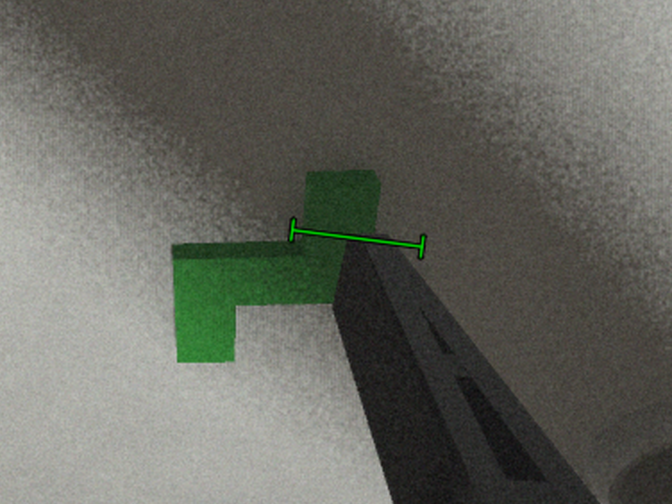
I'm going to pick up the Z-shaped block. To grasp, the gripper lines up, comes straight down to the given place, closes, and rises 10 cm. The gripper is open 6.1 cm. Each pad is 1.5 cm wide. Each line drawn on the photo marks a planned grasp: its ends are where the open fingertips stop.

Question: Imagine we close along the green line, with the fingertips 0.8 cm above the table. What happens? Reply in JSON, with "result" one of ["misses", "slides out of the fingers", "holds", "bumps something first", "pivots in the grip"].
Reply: {"result": "holds"}
